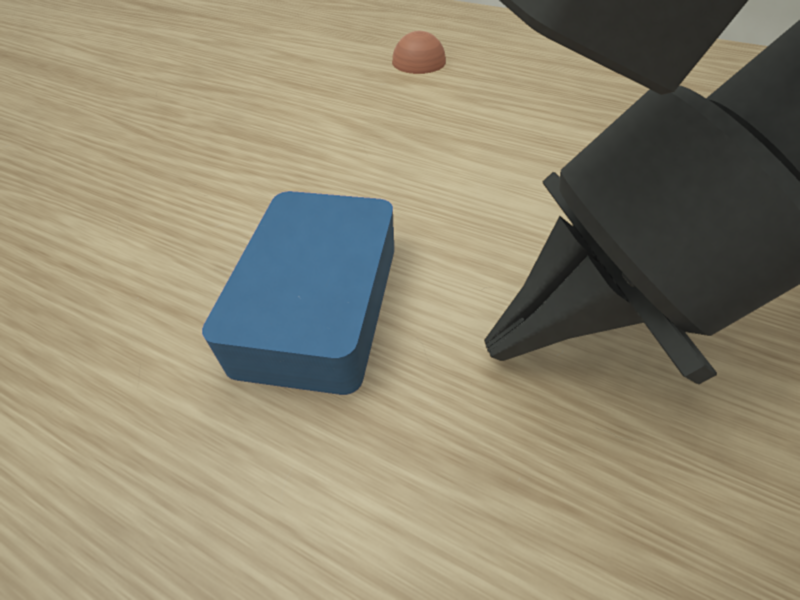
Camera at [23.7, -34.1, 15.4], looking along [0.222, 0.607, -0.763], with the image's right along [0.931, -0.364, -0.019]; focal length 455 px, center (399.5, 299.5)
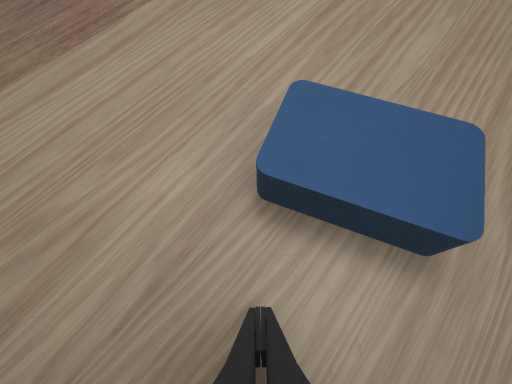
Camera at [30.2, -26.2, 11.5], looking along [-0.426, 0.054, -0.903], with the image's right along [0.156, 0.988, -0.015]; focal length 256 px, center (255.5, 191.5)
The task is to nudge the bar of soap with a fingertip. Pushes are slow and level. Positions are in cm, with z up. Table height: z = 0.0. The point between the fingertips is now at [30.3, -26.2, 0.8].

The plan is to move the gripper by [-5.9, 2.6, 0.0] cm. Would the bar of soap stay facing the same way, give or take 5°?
No

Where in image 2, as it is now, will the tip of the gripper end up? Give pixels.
[293, 170]

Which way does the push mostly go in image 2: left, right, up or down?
up

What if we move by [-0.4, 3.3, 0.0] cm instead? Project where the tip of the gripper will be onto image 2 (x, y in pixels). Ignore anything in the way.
[341, 287]
